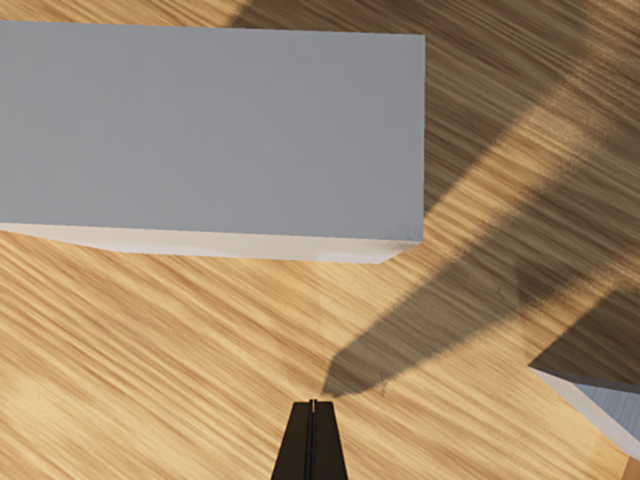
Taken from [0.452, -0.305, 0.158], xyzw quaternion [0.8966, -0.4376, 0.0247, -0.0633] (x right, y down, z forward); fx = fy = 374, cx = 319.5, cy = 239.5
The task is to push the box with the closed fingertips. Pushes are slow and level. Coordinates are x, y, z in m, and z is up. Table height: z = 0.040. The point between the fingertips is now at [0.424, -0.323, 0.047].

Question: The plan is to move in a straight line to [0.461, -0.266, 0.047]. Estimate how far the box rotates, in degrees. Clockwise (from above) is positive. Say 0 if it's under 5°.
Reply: 0

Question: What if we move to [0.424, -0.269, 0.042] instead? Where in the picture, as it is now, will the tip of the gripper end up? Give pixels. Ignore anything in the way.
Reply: [176, 292]
